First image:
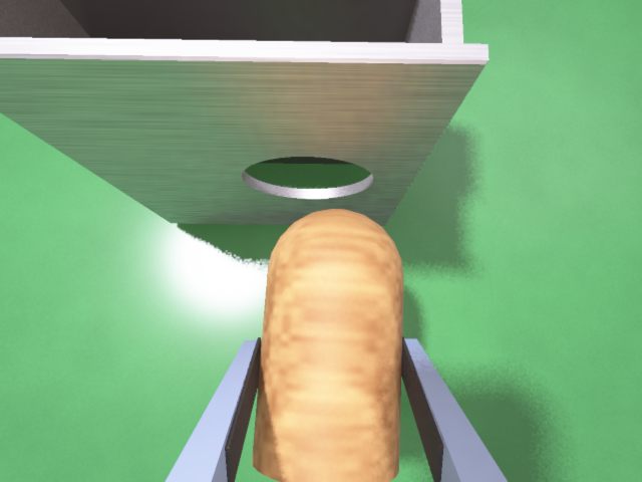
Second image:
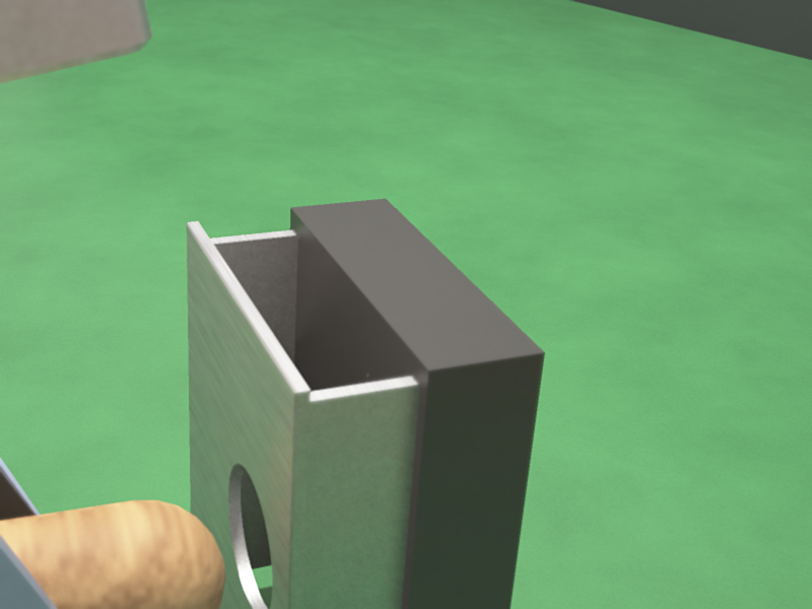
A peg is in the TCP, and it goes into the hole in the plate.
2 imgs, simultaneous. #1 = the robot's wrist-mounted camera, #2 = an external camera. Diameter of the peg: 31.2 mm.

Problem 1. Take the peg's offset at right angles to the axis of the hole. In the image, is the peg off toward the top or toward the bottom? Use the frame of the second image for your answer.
Bottom
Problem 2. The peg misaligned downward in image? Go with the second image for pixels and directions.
Yes
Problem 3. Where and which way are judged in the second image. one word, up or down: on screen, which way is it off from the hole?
down
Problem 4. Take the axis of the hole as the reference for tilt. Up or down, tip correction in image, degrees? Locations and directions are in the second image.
Up 2°
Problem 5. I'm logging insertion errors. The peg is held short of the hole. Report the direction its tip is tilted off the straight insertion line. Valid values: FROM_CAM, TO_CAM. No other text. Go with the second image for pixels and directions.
TO_CAM
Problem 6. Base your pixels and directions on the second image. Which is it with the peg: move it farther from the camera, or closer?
Move it farther from the camera, 6.1 mm.
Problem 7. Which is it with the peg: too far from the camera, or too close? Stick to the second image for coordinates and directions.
Too close to the camera, 6.1 mm.
